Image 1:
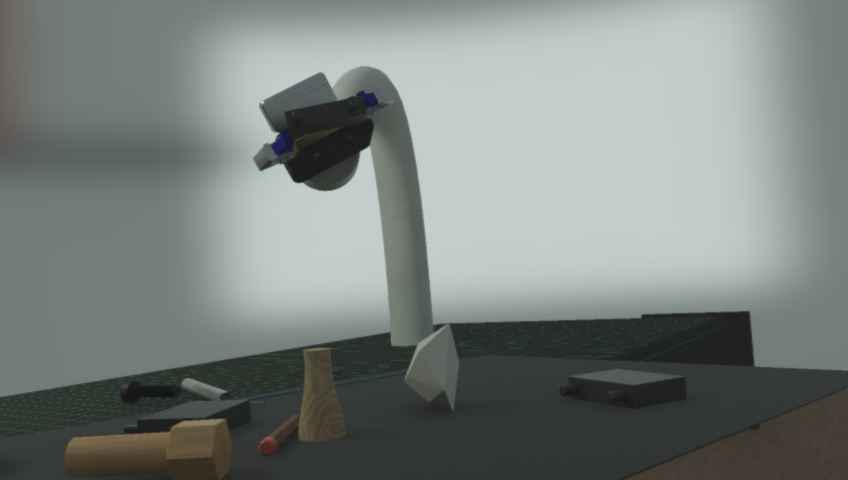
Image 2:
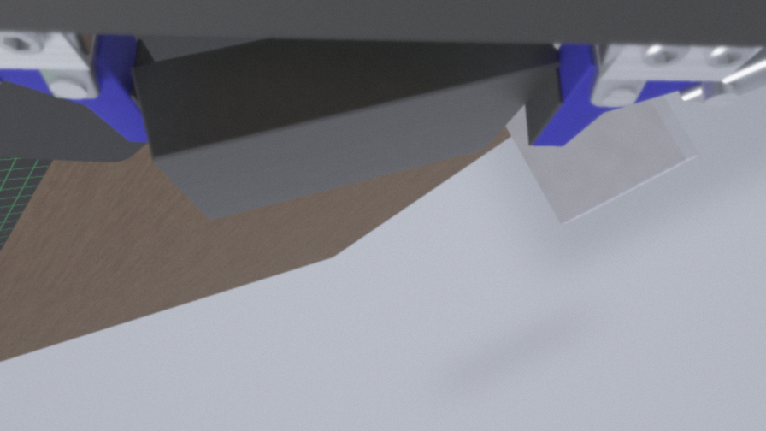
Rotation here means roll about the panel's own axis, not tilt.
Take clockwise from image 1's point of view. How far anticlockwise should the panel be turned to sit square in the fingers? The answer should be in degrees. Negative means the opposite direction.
16
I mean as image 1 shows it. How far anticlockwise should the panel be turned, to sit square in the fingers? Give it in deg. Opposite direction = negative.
16
